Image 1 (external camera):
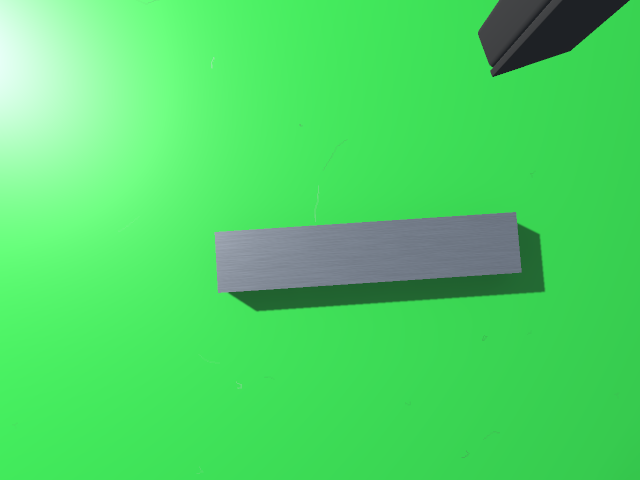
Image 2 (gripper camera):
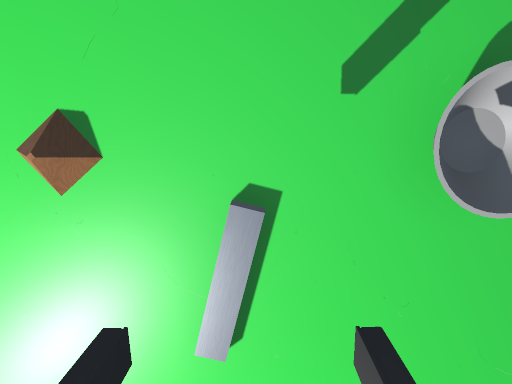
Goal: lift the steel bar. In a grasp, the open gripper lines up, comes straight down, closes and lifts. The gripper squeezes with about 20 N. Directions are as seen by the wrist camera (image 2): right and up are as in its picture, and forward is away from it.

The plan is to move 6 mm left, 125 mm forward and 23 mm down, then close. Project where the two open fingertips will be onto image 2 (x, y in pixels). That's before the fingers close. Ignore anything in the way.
(185, 296) and (298, 295)

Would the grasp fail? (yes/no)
no

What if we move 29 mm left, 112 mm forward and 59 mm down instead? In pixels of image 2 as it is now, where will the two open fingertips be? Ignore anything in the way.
(152, 346) and (271, 345)

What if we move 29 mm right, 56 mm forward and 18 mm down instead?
(214, 328) and (370, 327)

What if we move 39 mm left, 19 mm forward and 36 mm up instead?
(68, 253) and (263, 252)

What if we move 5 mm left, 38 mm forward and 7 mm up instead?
(149, 297) and (322, 296)

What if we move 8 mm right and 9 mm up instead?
(148, 325) and (372, 324)

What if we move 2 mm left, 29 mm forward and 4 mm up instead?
(149, 310) and (333, 309)
